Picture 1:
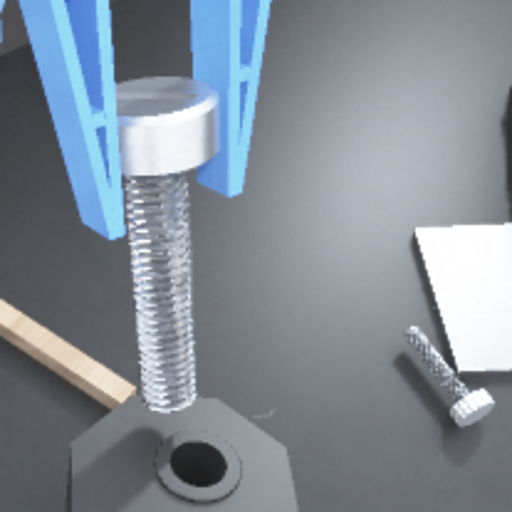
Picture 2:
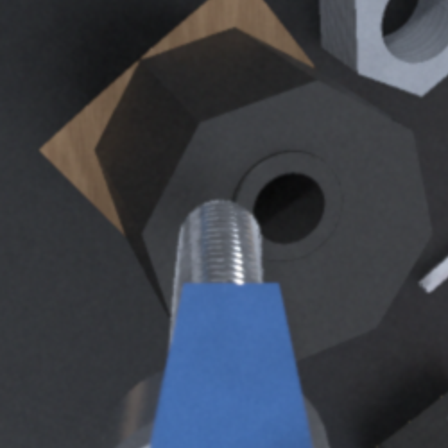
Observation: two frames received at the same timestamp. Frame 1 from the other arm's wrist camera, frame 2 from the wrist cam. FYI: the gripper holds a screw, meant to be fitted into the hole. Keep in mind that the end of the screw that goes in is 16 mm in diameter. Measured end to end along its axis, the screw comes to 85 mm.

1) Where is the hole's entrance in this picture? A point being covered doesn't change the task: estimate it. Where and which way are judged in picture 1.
(198, 463)
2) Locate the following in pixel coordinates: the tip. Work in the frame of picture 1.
(168, 397)
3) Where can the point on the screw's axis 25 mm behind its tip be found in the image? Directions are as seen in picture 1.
(164, 322)
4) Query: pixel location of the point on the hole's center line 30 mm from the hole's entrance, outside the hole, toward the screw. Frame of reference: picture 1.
(217, 394)
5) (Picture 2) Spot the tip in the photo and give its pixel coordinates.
(220, 235)
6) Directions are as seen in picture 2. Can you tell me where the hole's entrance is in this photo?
(289, 208)
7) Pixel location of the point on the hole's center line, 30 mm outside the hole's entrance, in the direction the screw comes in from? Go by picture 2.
(344, 266)
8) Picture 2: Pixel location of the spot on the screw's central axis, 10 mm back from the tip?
(219, 257)
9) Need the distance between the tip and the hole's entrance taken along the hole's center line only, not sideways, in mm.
9.9
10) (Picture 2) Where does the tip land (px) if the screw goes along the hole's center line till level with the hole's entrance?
(206, 217)
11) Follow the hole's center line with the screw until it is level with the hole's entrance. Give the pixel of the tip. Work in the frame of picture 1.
(163, 419)
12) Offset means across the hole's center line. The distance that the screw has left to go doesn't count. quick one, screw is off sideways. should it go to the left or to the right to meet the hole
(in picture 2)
to the right
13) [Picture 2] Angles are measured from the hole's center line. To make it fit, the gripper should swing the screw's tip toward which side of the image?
Left
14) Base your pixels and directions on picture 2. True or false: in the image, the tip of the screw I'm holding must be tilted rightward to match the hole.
False
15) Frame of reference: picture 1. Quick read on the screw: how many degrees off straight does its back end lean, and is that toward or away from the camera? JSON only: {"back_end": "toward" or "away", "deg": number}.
{"back_end": "away", "deg": 11.7}
